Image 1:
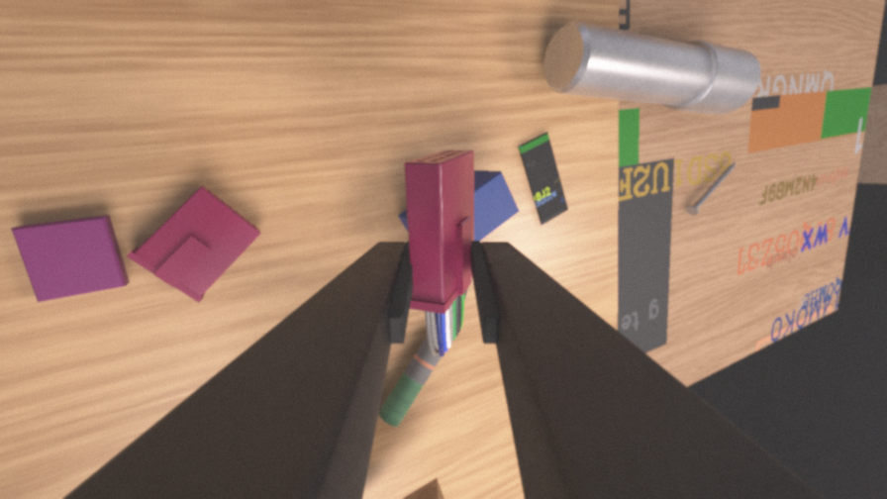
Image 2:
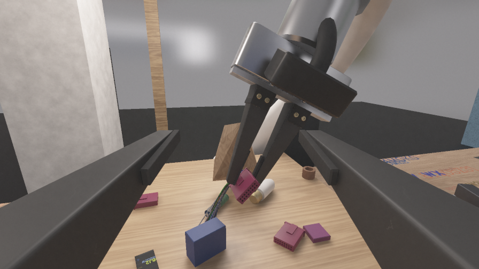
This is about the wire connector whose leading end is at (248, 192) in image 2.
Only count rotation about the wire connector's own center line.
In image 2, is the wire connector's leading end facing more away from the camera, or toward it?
Toward

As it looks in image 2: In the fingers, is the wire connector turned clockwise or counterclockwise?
Clockwise

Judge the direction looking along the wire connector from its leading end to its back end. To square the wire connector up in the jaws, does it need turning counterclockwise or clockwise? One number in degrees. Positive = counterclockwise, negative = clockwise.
+20

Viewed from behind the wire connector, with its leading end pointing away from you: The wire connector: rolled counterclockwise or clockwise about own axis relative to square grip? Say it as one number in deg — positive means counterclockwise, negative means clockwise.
+20

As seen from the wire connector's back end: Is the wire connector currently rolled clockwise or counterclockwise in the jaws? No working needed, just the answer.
Counterclockwise
